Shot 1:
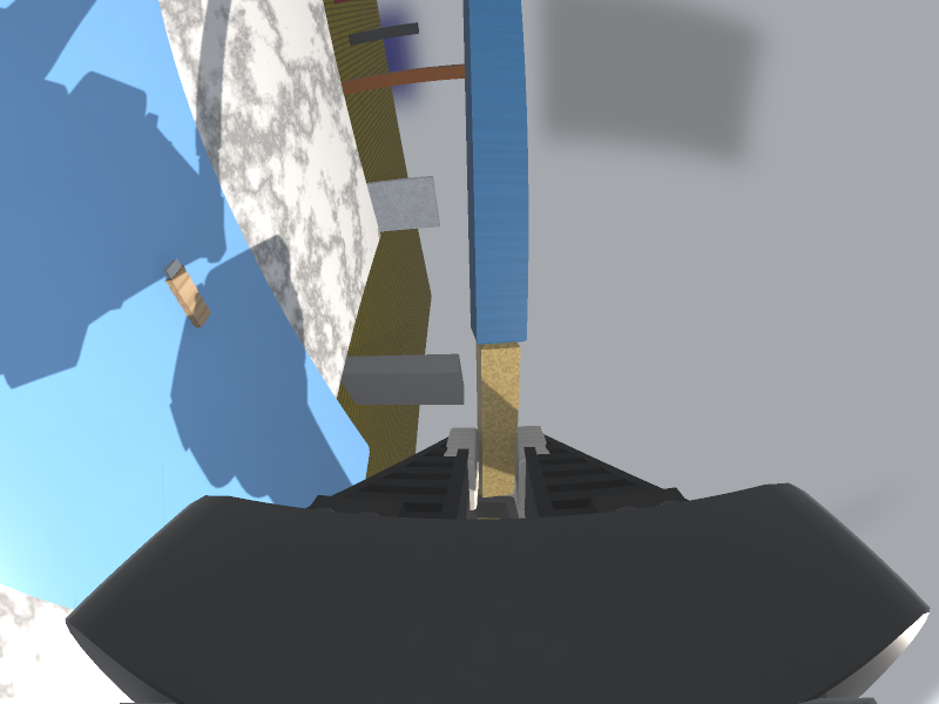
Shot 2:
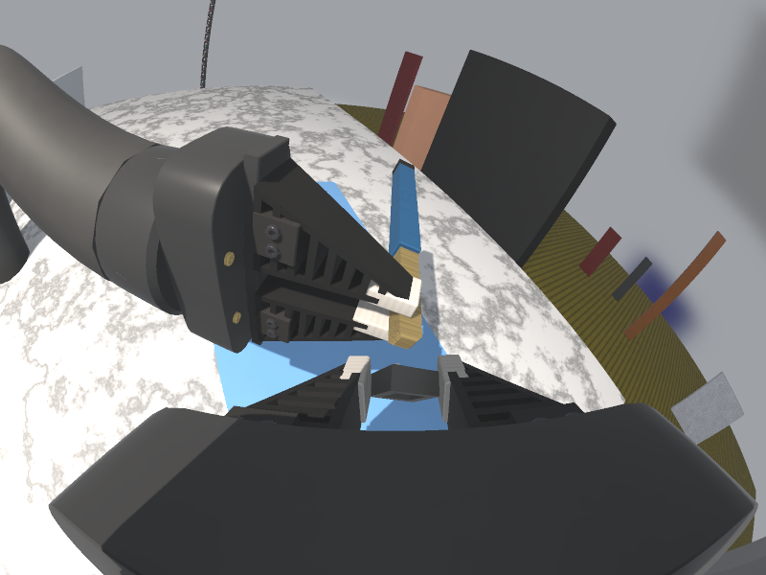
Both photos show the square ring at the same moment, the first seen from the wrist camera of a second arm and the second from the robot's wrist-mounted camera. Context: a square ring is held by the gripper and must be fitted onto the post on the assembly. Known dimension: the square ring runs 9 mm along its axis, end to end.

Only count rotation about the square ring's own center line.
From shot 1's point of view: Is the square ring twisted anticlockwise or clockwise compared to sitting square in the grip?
anticlockwise
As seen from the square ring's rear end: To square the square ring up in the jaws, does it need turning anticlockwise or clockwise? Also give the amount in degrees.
28° anticlockwise
